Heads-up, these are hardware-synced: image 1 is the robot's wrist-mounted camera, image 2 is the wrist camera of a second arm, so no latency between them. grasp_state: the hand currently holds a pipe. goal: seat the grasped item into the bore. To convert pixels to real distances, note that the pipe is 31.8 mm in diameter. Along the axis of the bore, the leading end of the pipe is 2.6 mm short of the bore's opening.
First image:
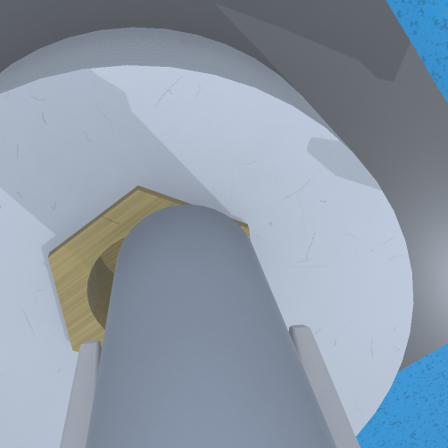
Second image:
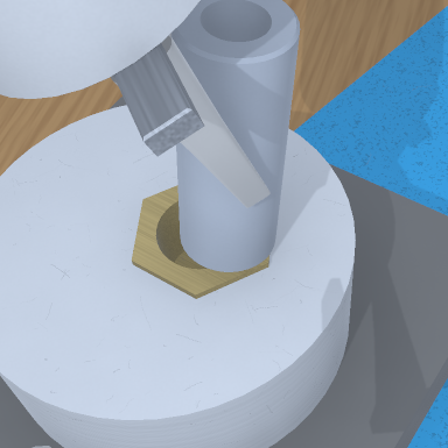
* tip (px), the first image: (186, 272)
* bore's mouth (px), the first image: (156, 292)
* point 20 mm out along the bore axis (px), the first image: (158, 345)
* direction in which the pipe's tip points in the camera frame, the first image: [-0.01, -0.32, 0.95]
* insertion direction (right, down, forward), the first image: [-0.02, -0.44, 0.90]
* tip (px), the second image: (228, 234)
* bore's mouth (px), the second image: (203, 229)
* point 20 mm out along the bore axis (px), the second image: (195, 191)
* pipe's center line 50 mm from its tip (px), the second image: (232, 118)
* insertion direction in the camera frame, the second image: [0.04, 0.54, 0.84]
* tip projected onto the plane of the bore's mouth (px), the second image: (228, 239)
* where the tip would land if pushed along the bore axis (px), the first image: (185, 266)
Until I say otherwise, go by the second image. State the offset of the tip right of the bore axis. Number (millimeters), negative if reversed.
7.8
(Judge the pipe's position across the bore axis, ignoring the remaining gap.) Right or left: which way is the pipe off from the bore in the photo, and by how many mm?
Right, 7.8 mm
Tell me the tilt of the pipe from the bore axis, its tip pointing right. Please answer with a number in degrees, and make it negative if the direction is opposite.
-7
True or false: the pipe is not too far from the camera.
True
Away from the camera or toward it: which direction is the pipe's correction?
Away from the camera.
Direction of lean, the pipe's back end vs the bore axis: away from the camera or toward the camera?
away
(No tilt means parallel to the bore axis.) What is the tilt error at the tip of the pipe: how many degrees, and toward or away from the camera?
2° toward the camera
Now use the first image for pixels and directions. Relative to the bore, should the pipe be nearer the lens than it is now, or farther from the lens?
Farther
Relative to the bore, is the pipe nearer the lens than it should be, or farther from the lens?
Nearer
